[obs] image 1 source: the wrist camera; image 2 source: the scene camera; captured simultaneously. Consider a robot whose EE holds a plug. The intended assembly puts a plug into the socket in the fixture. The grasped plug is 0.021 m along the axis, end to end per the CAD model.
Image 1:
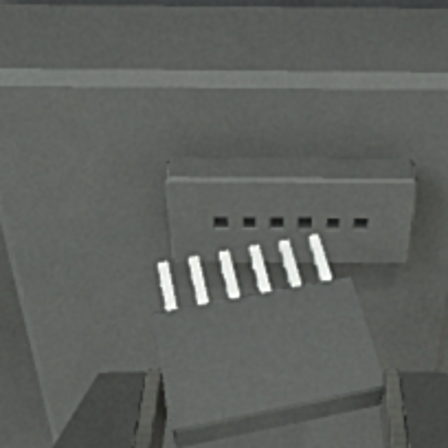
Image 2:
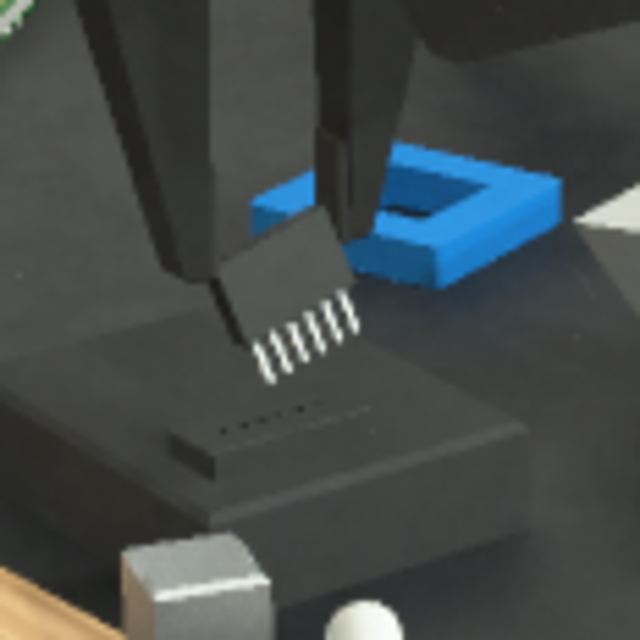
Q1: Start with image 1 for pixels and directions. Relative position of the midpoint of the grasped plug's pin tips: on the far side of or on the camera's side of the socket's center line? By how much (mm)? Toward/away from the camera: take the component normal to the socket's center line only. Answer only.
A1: 3.6 mm to the camera's side
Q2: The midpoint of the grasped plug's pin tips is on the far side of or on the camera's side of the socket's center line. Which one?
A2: camera's side
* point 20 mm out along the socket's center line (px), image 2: (266, 299)
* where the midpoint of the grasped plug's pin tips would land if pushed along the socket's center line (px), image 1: (242, 198)
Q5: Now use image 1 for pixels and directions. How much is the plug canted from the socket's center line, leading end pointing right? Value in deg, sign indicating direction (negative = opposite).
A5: -14
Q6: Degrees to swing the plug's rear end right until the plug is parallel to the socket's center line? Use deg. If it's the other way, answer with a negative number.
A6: -14
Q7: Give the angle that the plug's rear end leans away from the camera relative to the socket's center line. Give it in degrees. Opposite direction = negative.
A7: +16
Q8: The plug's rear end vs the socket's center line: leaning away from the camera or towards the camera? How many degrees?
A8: 16 deg away
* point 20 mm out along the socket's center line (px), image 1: (290, 336)
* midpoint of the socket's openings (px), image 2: (269, 417)
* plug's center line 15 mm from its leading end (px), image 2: (277, 270)
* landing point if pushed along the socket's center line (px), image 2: (314, 415)
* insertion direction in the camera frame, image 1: [0.00, -0.64, 0.77]
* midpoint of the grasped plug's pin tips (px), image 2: (313, 355)
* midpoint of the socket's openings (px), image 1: (291, 223)
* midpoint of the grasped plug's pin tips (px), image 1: (239, 251)
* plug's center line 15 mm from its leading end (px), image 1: (268, 366)
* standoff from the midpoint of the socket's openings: 10.2 mm
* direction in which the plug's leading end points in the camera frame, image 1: [-0.24, -0.81, 0.53]
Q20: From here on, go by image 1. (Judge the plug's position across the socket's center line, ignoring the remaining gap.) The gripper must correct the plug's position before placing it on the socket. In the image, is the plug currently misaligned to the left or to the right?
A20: To the left
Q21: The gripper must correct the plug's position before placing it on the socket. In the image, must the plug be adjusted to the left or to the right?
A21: To the right
